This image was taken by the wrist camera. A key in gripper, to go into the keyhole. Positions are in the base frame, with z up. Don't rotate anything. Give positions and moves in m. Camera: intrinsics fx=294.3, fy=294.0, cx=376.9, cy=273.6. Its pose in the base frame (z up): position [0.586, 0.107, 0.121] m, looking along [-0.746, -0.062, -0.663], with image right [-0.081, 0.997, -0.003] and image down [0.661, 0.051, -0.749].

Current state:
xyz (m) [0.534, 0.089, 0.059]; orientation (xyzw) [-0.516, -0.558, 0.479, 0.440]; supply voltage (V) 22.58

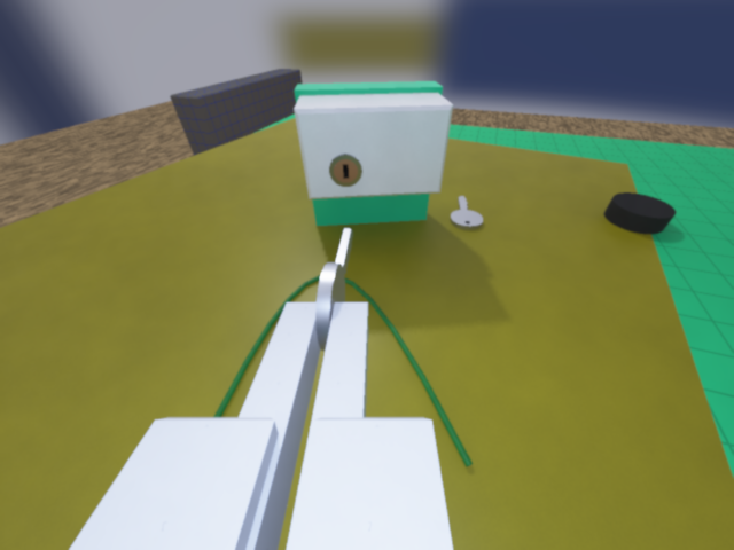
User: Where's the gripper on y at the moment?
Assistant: 0.089 m
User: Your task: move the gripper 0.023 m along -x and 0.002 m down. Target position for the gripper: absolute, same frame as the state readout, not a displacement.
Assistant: [0.511, 0.089, 0.057]
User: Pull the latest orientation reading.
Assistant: [-0.516, -0.558, 0.479, 0.440]
